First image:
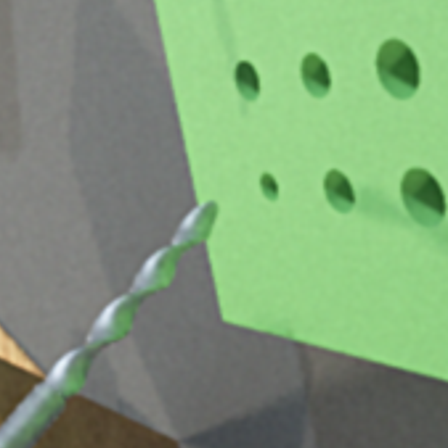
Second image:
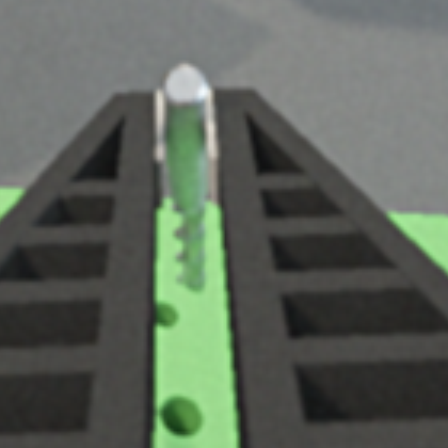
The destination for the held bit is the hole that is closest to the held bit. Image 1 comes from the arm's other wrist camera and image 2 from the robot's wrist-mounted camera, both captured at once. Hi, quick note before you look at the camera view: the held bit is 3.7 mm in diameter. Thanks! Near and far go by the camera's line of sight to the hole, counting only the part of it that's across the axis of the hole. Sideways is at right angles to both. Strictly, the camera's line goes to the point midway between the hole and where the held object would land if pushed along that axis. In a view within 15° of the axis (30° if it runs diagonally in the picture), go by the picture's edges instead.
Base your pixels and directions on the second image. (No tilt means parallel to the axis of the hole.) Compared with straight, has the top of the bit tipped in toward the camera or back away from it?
It has tipped 28 degrees in toward the camera.
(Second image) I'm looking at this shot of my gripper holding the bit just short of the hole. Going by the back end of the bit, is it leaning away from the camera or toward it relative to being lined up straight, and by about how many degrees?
Toward the camera, 28°
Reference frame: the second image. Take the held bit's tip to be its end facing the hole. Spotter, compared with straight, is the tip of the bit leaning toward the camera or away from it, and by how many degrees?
Away from the camera, 28°
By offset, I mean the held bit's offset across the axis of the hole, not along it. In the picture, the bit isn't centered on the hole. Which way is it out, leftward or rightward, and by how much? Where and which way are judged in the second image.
Rightward, 1.3 mm
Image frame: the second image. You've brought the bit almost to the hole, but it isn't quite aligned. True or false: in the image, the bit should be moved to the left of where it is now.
True
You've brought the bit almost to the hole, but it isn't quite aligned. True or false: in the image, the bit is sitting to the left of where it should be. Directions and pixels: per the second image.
False
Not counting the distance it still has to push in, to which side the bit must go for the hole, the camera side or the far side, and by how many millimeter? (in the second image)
To the far side, 2.6 mm.
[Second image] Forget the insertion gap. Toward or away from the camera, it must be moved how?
Away from the camera
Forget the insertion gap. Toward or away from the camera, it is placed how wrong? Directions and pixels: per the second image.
Too much toward the camera
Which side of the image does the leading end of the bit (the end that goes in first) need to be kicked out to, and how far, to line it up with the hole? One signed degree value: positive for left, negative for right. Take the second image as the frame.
7°
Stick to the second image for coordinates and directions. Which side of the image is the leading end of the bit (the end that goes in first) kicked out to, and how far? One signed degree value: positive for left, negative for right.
-7°
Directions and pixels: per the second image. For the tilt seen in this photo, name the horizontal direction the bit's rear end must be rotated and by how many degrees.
Right, 7°
